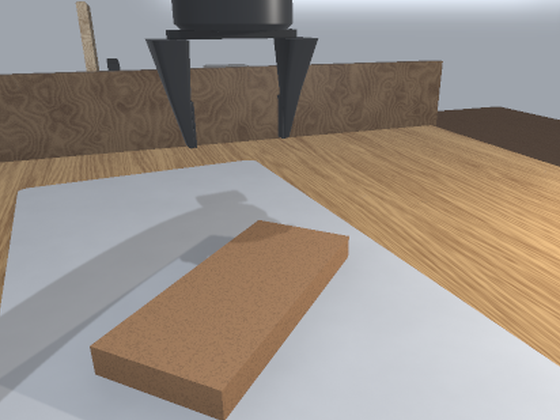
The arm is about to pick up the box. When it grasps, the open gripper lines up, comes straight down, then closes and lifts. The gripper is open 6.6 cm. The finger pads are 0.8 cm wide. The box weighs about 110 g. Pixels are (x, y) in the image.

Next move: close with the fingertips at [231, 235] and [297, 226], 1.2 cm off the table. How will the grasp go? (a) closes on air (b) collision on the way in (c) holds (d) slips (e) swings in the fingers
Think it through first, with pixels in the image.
Way in: clear.
The fingers overlap it by 0.9 cm from their tips.
They meet a corner or a slope.
That's too steep for friction to hold.
Answer: d
